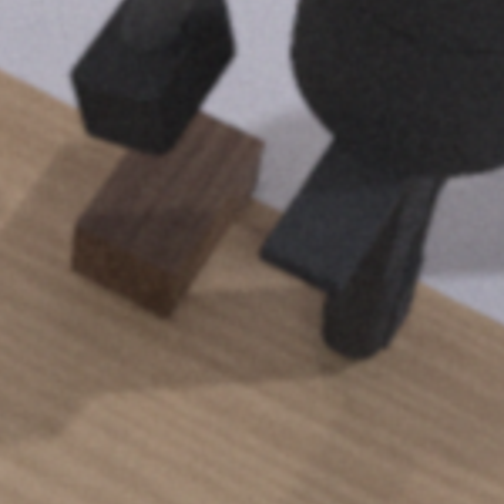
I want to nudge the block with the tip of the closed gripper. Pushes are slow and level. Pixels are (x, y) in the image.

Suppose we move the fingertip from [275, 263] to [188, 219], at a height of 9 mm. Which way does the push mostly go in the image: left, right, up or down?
left

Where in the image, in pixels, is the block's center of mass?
[167, 205]

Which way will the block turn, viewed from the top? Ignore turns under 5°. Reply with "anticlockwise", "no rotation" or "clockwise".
no rotation
